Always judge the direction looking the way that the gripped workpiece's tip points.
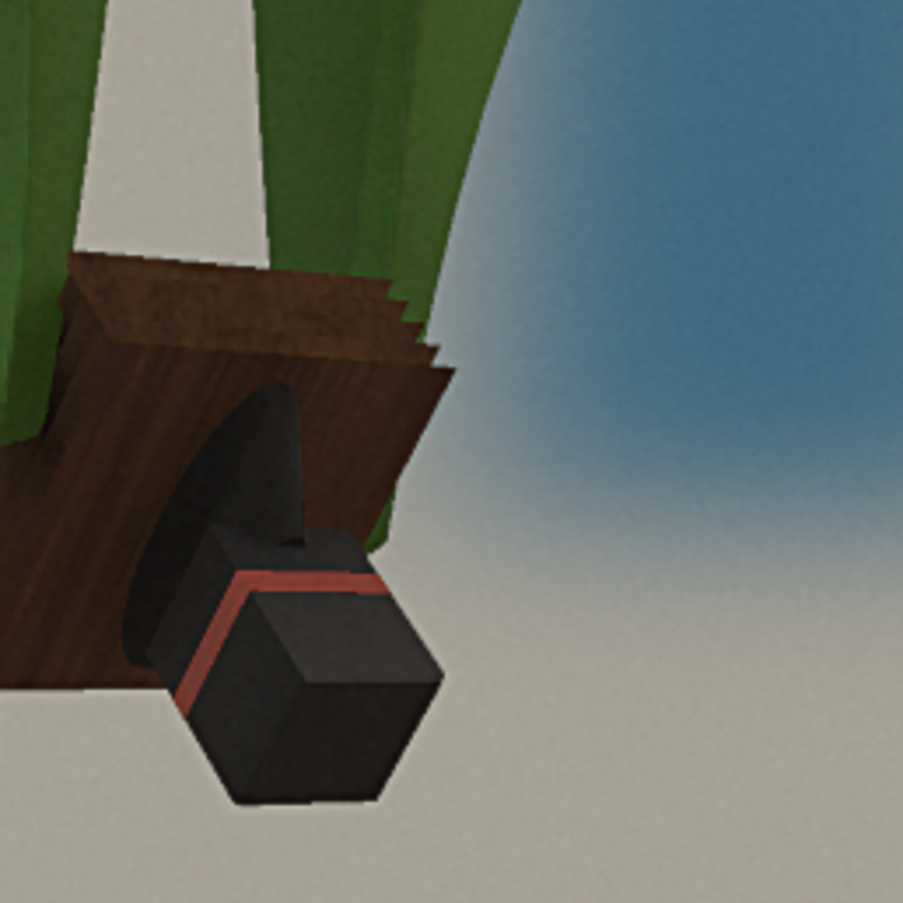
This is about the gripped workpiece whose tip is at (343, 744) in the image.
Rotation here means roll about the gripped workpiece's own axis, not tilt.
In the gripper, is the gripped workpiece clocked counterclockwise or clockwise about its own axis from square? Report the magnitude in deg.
clockwise, 16 degrees
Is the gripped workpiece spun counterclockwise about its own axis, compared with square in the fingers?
no
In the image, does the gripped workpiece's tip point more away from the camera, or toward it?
toward
